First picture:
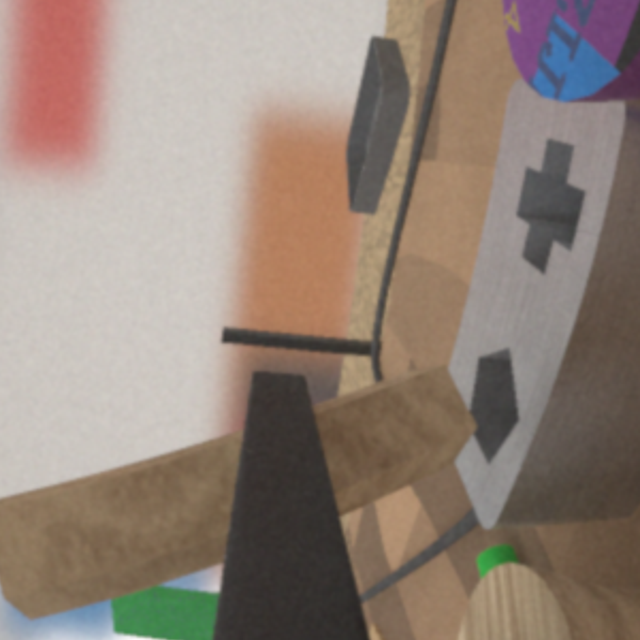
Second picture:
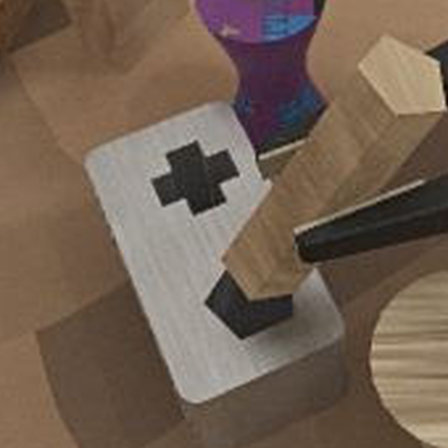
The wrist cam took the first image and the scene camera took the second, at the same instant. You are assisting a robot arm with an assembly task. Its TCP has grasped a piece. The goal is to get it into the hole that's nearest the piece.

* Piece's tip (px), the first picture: (438, 411)
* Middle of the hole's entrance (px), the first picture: (491, 402)
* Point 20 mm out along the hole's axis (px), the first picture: (401, 398)
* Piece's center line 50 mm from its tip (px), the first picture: (192, 506)
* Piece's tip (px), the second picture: (260, 265)
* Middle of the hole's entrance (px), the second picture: (252, 296)
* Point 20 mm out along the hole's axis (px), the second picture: (243, 257)
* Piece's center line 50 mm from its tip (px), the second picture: (341, 159)
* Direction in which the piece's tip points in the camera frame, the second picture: [-0.41, 0.59, 0.70]
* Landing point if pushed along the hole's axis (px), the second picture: (265, 290)
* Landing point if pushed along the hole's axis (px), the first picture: (497, 413)
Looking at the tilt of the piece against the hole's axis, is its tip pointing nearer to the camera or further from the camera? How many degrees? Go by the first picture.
Further, 16 degrees
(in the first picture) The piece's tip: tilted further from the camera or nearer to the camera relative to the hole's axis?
Further
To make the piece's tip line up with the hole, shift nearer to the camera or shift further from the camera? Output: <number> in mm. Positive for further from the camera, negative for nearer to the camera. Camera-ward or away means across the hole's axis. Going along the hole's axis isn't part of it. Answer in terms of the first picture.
3.2
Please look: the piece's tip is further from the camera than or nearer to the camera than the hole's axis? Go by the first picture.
Nearer
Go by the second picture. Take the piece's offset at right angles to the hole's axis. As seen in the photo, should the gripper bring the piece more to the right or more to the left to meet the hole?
It should bring it more to the left.
